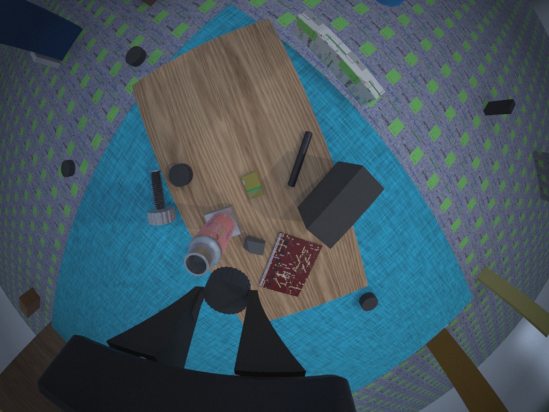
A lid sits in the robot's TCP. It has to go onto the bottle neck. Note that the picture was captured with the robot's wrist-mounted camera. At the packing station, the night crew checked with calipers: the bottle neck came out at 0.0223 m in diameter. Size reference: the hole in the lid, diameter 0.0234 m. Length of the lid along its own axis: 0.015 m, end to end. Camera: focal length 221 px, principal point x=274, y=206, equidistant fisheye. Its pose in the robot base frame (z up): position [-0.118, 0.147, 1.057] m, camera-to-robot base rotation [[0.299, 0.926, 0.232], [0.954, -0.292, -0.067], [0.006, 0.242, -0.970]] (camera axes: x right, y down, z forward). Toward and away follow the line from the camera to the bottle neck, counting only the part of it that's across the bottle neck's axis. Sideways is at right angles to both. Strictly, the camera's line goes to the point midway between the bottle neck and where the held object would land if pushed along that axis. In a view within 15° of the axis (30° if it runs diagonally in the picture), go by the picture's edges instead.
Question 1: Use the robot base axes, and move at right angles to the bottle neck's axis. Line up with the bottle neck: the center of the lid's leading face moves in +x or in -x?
-x
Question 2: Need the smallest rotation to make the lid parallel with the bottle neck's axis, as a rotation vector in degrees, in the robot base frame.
[-2, -2, 0]
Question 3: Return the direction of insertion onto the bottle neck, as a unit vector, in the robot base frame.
[0.00, 0.00, -1.00]
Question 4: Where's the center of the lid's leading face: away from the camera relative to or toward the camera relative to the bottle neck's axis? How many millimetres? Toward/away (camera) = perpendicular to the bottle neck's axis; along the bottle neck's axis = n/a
toward, 19 mm
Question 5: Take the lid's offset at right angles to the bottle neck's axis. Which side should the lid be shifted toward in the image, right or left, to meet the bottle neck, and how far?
Left, 29 mm
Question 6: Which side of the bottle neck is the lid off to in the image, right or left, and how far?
Right, 29 mm
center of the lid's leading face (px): x=229, y=284
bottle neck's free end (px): x=196, y=264
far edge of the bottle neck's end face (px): x=192, y=274
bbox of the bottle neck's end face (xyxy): [184, 253, 208, 275]
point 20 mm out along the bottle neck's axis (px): x=187, y=277
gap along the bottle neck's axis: 29 mm
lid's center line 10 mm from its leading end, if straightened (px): x=226, y=292
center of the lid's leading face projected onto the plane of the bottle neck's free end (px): x=236, y=263
